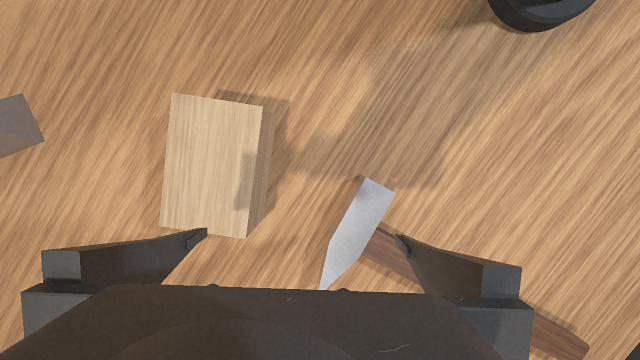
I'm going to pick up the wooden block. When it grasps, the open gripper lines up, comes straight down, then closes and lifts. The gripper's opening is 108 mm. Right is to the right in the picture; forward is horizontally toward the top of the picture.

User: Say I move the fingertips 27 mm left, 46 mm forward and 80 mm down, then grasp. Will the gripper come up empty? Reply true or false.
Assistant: true

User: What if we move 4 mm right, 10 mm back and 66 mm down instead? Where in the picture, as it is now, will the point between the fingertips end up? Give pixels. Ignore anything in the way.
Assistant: [312, 222]
